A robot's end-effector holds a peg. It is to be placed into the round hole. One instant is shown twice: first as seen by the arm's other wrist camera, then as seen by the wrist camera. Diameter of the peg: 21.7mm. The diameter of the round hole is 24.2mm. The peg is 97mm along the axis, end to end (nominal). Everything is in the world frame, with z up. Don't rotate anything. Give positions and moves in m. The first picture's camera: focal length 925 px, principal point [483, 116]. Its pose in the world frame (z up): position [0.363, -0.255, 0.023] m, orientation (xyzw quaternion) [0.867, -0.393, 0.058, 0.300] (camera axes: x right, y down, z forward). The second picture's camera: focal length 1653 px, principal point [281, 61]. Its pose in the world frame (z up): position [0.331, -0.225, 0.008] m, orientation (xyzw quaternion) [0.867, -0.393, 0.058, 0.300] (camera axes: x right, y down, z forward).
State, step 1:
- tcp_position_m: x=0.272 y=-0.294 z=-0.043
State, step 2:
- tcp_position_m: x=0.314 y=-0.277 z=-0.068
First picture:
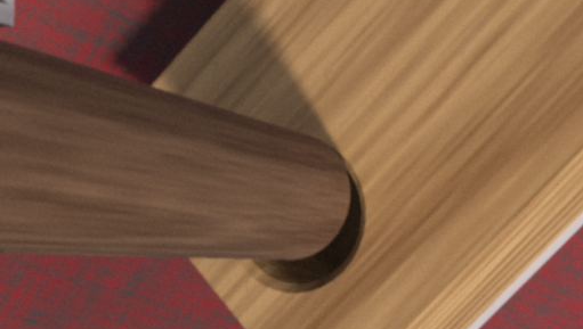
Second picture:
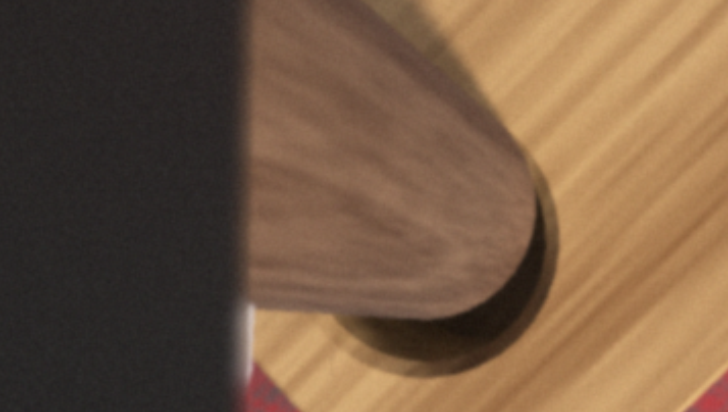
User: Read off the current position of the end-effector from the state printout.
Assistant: x=0.314 y=-0.277 z=-0.068

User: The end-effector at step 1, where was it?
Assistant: x=0.272 y=-0.294 z=-0.043
